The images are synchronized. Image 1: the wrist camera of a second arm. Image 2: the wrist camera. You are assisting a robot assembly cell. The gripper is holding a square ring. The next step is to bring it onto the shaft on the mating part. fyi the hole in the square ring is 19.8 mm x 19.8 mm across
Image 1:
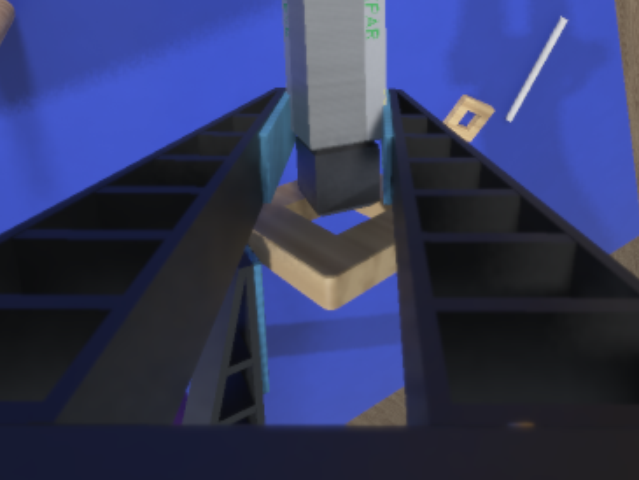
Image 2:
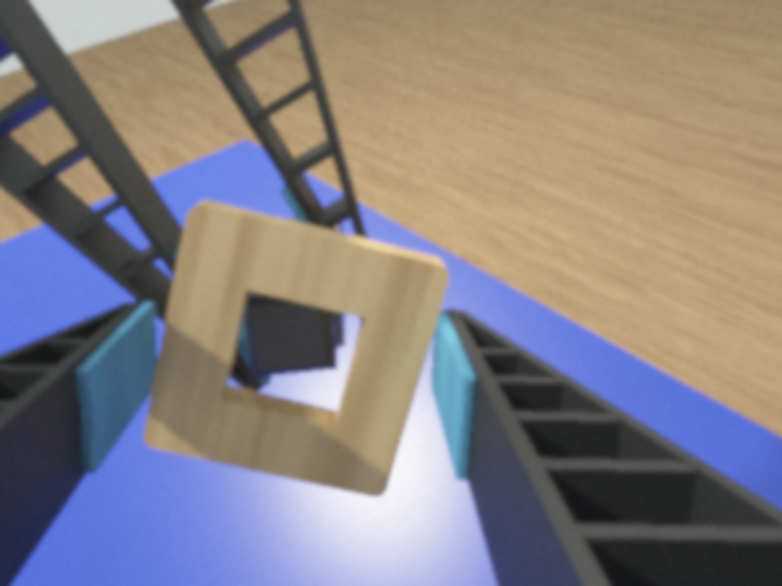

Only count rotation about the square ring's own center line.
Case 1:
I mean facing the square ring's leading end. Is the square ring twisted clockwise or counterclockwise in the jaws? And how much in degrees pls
13 degrees counterclockwise
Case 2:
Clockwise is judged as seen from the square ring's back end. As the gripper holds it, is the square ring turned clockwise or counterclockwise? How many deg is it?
13 degrees clockwise
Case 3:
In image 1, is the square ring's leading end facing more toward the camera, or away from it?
Toward
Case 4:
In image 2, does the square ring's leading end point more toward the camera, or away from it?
Away
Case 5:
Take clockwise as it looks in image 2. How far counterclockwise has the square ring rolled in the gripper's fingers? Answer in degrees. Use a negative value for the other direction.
-13
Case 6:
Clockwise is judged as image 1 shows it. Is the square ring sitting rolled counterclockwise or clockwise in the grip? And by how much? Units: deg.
13 degrees counterclockwise
